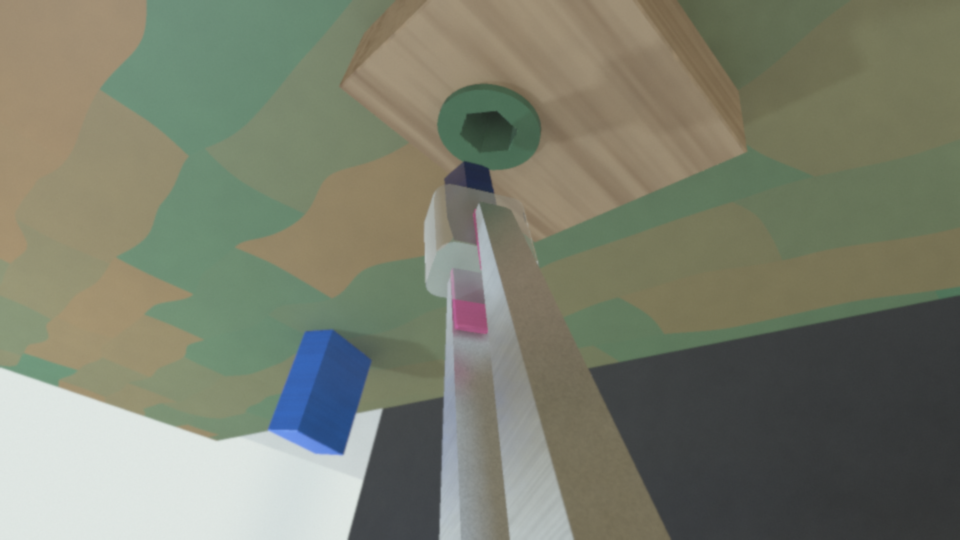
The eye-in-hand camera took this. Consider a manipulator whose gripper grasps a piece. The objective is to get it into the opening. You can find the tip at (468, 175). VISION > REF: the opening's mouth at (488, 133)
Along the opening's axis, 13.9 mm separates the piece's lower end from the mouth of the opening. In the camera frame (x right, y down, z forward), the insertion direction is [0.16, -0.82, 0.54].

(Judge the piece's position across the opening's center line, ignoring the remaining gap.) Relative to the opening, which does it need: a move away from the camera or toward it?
toward
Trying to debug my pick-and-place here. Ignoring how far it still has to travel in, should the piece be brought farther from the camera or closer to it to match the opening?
Closer
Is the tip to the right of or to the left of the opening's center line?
left
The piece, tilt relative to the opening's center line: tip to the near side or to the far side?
far side
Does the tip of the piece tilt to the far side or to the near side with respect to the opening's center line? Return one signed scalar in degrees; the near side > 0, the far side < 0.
-17
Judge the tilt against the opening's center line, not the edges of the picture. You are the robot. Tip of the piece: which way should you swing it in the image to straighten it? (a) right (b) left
a
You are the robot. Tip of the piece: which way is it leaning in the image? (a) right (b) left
b
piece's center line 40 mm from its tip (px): (479, 253)
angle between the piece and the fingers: 0 degrees
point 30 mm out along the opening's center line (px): (473, 201)
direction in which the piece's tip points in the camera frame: [-0.09, -0.66, 0.74]
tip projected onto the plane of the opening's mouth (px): (475, 146)
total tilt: 21 degrees
